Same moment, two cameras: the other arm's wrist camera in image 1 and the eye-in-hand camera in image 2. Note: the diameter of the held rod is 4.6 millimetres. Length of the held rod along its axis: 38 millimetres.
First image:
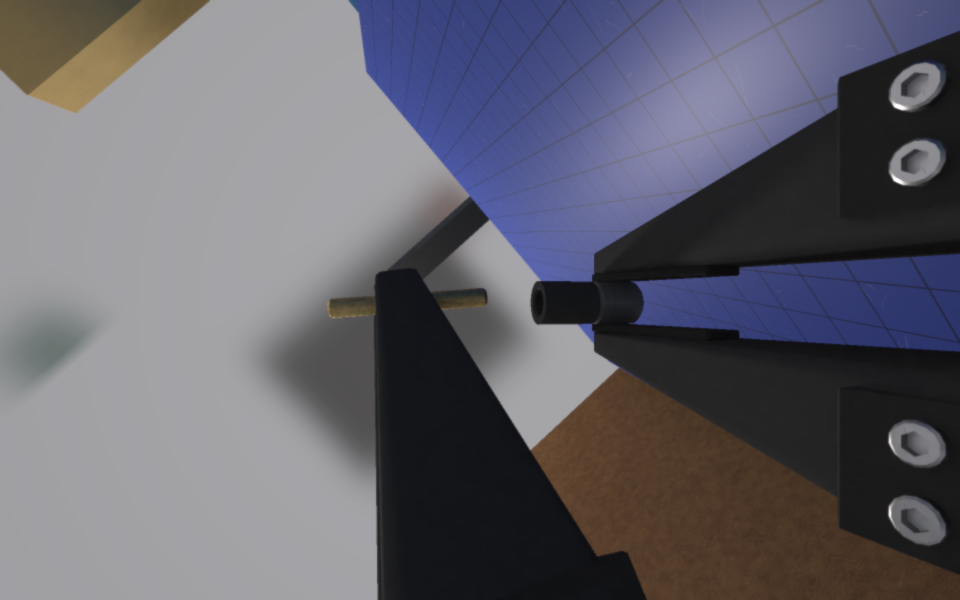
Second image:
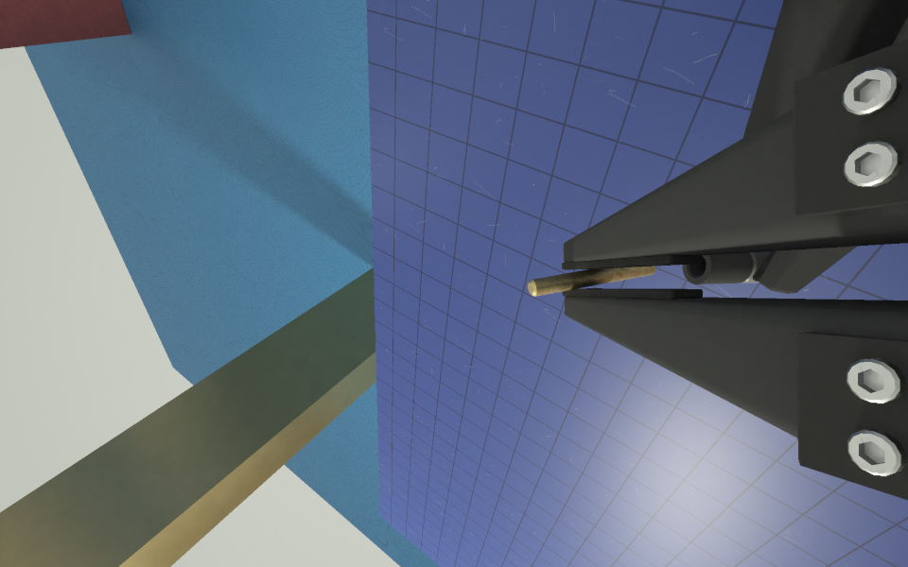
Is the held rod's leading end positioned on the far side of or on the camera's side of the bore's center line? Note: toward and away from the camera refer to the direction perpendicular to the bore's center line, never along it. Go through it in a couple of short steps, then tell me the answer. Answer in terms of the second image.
The second image: tip at x=652, y=266, bore at x=696, y=265
The first image: tip at x=486, y=296, bore at x=537, y=302
Let g be the gap along the axis, d the offset away from the second image's camera, and s the offset downward in the second image
s ≈ 0.1 mm
In the second image it looks 11.0 mm out along the axis: 0.74 g + 0.67 d = 11.0
In the first image it looks -1.5 mm across the axis (down is positive): -0.87 d + 0.5 s = -1.5
Solving: g = 13.3 mm, d = 1.8 mm
Answer: far side
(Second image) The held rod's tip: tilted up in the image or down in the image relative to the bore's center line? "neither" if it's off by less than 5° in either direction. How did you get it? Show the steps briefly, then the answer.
Tip at x=652, y=266
30 mm back along its center line: x=557, y=283
If it were straight, that would be at x=556, y=267
The difference has a component of 15.6 px down in the image
At about 3.7 px/mm, that's 15.6 / 3.7 = 4.2 mm
Its tail end leans asin(4.2 / 30) = 8° that way, so its tip points up in the image
Answer: up
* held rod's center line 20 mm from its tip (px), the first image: x=405, y=302
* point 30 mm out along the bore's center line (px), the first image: x=418, y=302
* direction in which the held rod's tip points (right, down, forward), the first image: [0.99, -0.07, 0.12]
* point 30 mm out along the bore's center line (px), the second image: x=603, y=266
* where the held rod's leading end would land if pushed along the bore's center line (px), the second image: x=691, y=265
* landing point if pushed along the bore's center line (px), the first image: x=536, y=297
